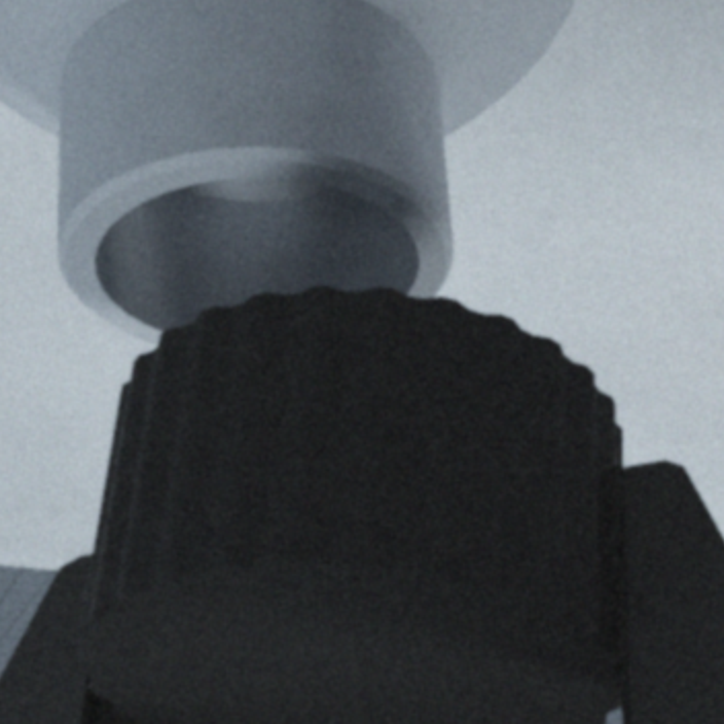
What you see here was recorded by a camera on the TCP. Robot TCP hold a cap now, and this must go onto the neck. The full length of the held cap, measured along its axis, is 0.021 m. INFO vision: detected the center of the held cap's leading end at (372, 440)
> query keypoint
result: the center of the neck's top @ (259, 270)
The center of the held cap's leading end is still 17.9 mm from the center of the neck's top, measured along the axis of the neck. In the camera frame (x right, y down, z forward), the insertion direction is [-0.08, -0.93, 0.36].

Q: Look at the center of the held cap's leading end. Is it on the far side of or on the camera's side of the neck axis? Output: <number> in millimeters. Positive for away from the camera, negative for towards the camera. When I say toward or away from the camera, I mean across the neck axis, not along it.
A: -4.0
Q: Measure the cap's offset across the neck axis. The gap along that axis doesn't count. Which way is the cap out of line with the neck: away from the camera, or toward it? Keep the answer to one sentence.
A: It is out of line toward the camera.
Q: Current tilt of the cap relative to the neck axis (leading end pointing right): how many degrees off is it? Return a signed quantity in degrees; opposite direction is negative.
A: +7
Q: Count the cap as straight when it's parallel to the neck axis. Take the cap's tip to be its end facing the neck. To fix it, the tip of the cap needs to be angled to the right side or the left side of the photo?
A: It needs to be angled to the left side.
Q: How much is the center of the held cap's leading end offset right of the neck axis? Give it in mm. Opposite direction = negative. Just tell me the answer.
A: +8.4
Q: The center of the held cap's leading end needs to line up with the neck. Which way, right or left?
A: Left
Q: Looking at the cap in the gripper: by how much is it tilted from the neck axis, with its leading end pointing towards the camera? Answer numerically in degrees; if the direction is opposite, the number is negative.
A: -7
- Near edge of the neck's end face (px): (247, 159)
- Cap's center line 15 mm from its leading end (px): (359, 613)
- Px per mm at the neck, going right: 12.0
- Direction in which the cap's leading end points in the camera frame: [0.03, -0.88, 0.47]
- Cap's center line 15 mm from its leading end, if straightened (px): (384, 622)
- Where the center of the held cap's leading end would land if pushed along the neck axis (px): (359, 242)
